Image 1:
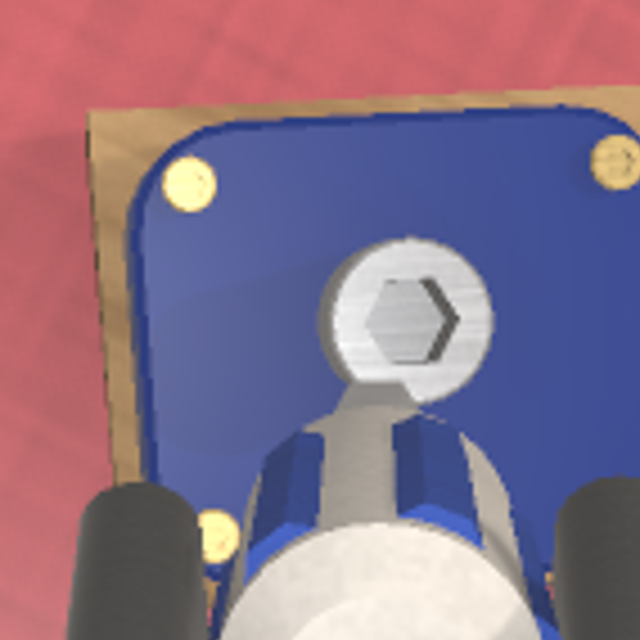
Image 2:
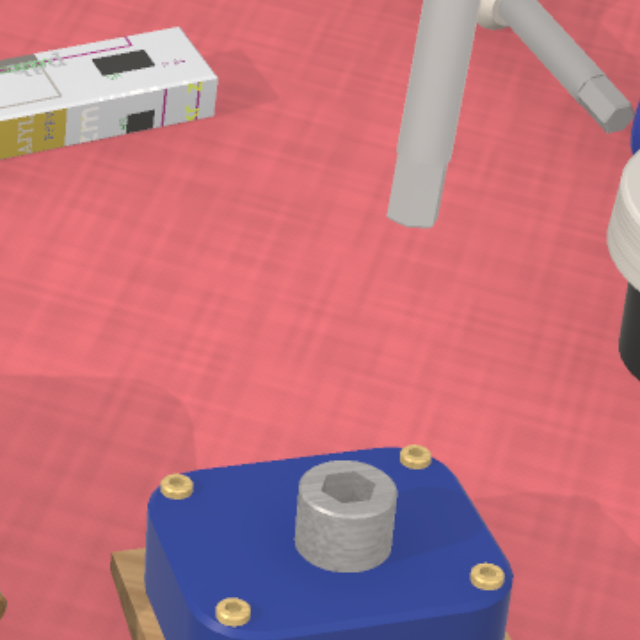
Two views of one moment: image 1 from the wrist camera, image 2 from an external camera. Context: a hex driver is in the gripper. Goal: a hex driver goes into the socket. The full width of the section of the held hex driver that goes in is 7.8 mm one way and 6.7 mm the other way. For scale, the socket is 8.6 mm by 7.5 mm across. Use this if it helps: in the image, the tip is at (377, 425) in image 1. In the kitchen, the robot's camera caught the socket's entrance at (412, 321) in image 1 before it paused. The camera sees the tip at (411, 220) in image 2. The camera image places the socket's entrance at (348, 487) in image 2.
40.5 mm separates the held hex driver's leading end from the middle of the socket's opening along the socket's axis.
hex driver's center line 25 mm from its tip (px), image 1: (378, 484)
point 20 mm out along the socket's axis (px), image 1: (444, 321)
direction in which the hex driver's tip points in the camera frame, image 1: [-0.02, -0.31, 0.95]
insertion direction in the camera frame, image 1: [-0.14, -0.18, 0.97]
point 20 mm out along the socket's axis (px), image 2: (359, 374)
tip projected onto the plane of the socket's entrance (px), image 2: (386, 452)
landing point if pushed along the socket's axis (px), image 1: (320, 411)
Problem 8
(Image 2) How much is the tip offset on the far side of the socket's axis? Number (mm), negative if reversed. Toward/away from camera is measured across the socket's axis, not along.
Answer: 10.0
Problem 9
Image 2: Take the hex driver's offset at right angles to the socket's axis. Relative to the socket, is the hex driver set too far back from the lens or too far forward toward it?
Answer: Too far back from the lens, 10.0 mm.
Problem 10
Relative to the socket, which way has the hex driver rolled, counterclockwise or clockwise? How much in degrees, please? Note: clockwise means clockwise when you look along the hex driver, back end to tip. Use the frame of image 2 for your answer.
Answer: clockwise, 2 deg
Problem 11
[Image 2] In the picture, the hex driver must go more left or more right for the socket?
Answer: More left
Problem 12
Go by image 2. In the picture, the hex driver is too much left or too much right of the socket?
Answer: Too much right
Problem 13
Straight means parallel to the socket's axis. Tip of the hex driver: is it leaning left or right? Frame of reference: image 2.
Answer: Left.
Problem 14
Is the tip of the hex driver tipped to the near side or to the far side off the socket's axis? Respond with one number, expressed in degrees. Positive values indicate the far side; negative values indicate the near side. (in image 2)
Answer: -9
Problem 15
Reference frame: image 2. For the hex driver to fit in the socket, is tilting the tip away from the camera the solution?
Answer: Yes
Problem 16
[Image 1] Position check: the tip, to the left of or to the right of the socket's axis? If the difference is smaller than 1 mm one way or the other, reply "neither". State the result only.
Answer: left
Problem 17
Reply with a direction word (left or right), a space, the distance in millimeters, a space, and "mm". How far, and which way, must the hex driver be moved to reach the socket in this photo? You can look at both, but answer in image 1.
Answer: right 8.2 mm
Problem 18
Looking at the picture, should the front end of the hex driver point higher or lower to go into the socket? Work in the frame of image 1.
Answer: lower
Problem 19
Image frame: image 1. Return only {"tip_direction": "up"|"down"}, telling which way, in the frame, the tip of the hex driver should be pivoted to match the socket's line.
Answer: {"tip_direction": "down"}
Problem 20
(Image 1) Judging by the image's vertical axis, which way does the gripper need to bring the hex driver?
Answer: Up
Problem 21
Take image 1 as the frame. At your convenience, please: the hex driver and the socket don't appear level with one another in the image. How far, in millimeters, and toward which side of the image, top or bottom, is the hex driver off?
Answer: Toward the bottom, 7.8 mm
